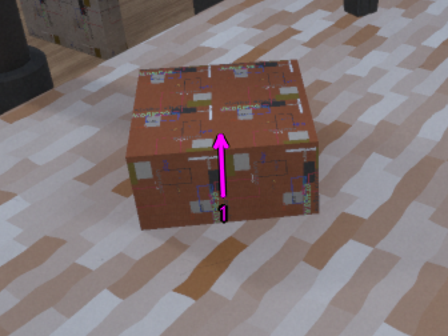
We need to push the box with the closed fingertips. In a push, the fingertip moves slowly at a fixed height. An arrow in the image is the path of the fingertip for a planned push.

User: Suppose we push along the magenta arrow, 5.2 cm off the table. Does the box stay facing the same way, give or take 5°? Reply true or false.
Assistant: true
